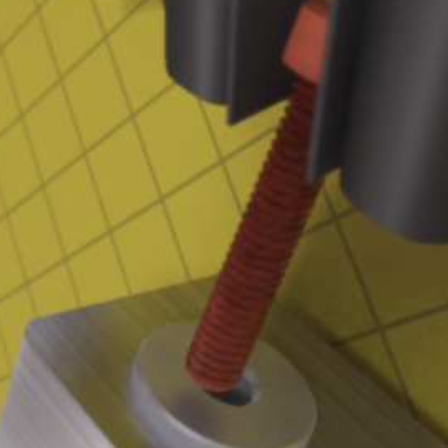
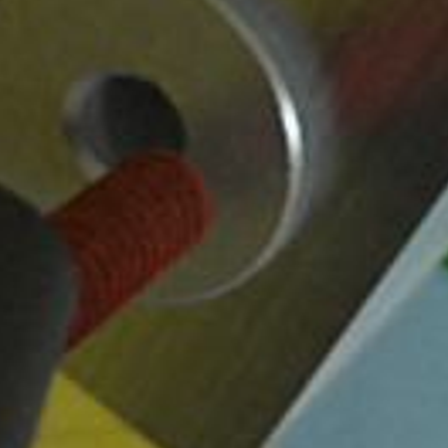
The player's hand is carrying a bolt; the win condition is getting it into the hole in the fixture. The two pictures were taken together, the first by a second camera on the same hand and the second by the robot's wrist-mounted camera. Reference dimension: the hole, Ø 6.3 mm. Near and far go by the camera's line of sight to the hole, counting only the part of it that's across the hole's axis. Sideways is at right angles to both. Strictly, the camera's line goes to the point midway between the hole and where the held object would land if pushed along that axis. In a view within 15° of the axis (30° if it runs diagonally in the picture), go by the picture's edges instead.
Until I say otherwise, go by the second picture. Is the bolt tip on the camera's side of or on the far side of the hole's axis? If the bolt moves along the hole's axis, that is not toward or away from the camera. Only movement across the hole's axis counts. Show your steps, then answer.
The second picture: tip at (165, 198), hole at (124, 134)
The first picture: tip at (210, 372), hole at (228, 380)
Let g be the gap along the axis, d the offset away from the second picture's camera, and s the offset downward in the second picture
s ≈ 4.0 mm
In the second picture it looks 0.3 mm out along the axis: 0.61 g + 0.79 d - 0.02 s = 0.3
In the first picture it looks -2.0 mm across the axis (right is positive): -0.65 d - 0.76 s = -2.0
Solving: g = 2.7 mm, d = -1.6 mm
Answer: Camera's side
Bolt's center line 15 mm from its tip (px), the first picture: (260, 251)
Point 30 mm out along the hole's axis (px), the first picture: (333, 134)
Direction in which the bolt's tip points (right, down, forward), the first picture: [-0.31, 0.87, 0.39]
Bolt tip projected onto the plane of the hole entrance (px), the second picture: (190, 179)
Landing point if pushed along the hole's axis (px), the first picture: (202, 392)

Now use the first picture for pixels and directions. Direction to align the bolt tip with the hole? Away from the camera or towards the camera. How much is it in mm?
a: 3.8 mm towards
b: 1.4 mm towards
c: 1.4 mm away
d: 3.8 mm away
d
